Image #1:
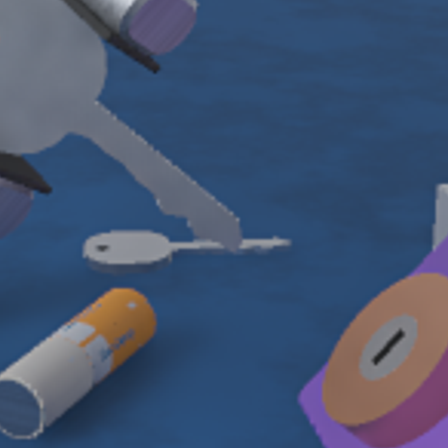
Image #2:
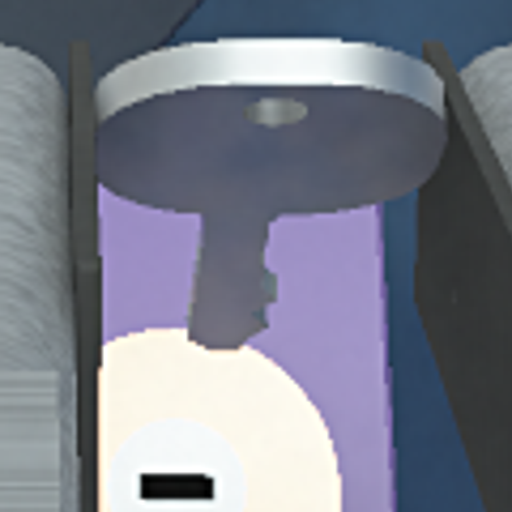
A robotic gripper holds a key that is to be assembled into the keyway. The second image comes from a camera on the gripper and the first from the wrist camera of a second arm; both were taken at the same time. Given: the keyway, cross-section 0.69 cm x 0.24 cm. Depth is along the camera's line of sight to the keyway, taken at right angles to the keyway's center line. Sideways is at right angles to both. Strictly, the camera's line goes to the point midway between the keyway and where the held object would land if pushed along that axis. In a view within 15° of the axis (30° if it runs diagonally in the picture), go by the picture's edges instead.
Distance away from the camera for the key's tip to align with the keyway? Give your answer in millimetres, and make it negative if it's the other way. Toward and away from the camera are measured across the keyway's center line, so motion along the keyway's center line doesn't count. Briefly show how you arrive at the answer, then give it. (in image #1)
Image #1: tip at (237, 245), keyway at (388, 347)
Image #2: tip at (225, 341), keyway at (176, 487)
Let g be the gap along the axis, d the offset away from image #1's camera, and s the offset downward in image #1
s ≈ 2.8 mm
In image #1 it looks 26.8 mm out along the axis: 0.86 g + 0.51 d = 26.8
In image #2 it looks 11.6 mm out along the axis: 0.26 g - 0.92 d + 0.29 s = 11.6
Solving: g = 32.6 mm, d = -2.5 mm
Answer: 2.5
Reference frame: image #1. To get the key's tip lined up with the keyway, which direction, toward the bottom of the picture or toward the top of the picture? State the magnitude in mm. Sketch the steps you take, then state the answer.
Tip at (237, 245), keyway at (388, 347)
Gap along the axis ≈ 32.7 mm
Pushed straight in, it lands at (383, 366)
Its miss has a component of 17.5 px toward the bottom of the picture
Scale that way ≈ 6.31 px/mm
Offset = 17.5 / 6.31 = 2.8 mm
Answer: up, 2.8 mm
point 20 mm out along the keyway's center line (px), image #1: (302, 275)
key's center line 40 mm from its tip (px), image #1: (33, 79)
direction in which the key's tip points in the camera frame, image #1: [0.69, 0.55, 0.47]
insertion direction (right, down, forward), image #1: [0.69, 0.55, 0.47]
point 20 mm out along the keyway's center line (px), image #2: (187, 423)
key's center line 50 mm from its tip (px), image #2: (275, 86)
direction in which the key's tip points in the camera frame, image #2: [0.00, 0.50, 0.87]
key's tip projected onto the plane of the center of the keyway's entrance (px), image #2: (203, 455)
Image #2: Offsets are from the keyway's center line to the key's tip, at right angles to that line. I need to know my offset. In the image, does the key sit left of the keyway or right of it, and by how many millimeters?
Right of it, 1.8 mm
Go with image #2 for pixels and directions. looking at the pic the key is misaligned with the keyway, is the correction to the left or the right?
to the left
